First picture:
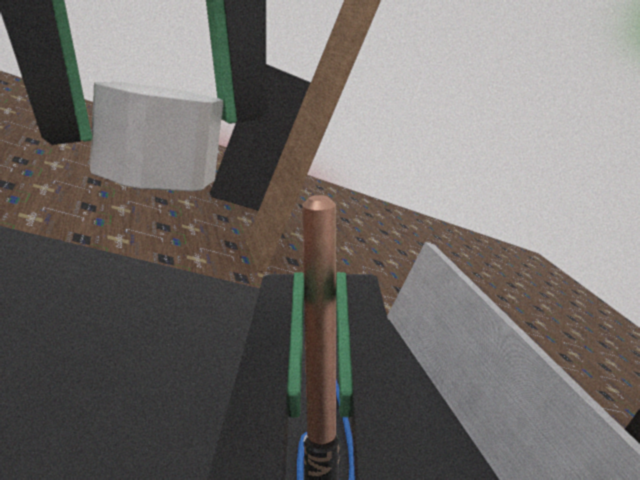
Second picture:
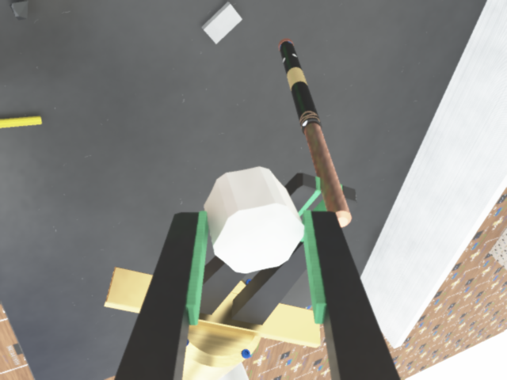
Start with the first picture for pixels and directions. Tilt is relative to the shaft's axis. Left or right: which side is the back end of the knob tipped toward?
Right

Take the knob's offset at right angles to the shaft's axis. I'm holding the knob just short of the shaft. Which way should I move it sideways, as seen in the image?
Right.

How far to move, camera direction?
6.0 mm toward the camera.

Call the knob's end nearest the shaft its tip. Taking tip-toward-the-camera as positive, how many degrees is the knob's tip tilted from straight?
2 degrees

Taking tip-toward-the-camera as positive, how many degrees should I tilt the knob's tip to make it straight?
-2 degrees

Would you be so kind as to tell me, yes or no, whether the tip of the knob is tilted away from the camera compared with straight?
No
